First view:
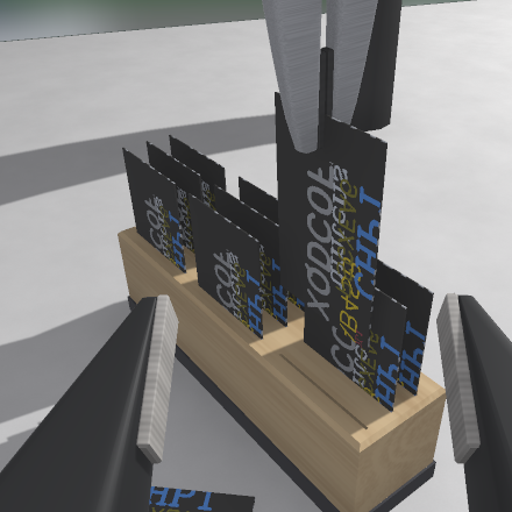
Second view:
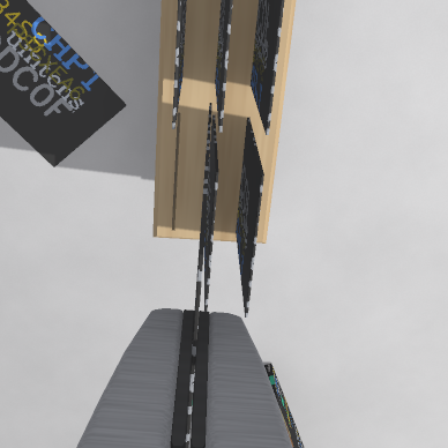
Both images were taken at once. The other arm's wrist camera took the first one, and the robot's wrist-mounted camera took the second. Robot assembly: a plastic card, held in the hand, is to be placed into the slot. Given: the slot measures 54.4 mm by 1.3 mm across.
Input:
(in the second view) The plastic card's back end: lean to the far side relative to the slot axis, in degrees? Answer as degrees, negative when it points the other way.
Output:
+1

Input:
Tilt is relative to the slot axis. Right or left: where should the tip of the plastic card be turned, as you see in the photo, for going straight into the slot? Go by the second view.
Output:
left

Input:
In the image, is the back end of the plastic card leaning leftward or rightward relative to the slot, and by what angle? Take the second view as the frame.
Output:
Leftward, 2°

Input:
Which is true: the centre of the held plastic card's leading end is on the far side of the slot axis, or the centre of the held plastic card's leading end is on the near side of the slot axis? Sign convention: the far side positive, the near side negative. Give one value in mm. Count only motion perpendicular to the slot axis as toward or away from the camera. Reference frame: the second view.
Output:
-13

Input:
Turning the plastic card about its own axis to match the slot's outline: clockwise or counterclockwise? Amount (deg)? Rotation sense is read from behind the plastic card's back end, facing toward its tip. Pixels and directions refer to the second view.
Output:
0°
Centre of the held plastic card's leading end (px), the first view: (321, 316)
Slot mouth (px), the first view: (320, 388)
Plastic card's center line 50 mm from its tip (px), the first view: (324, 211)
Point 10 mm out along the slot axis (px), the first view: (321, 371)
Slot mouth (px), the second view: (176, 174)
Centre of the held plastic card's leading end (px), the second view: (205, 172)
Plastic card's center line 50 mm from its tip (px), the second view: (200, 256)
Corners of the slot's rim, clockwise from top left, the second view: (177, 115), (180, 115), (174, 228), (171, 228)
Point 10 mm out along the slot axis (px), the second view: (174, 185)
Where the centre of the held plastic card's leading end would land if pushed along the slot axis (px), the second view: (205, 146)
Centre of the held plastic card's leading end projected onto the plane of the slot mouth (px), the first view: (320, 359)
